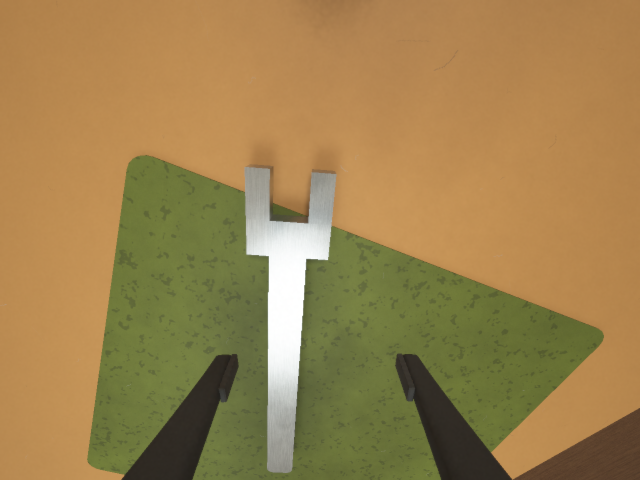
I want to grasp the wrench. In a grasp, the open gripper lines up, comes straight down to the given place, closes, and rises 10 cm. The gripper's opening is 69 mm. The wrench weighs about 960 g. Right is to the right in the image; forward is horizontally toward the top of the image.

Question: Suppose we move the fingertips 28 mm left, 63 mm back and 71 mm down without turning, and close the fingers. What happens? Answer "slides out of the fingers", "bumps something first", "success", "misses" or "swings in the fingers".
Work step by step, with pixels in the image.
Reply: Open fingertips: (235, 348) and (325, 348)
Their height above the table: 17 mm
Way in: clear.
Between the pads: nothing. They close 2 mm short of it.
Answer: misses

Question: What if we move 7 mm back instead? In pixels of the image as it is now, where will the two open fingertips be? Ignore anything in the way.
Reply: (240, 371) and (394, 371)

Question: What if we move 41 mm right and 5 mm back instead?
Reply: (331, 367) and (485, 366)

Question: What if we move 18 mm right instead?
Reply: (280, 359) and (437, 358)

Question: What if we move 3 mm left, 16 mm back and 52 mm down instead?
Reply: (257, 314) and (365, 314)

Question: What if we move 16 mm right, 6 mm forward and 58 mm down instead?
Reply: (288, 279) and (397, 279)

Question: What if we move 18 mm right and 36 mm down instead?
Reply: (287, 308) and (410, 308)

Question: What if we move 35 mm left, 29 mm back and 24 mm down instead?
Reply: (193, 366) and (316, 366)
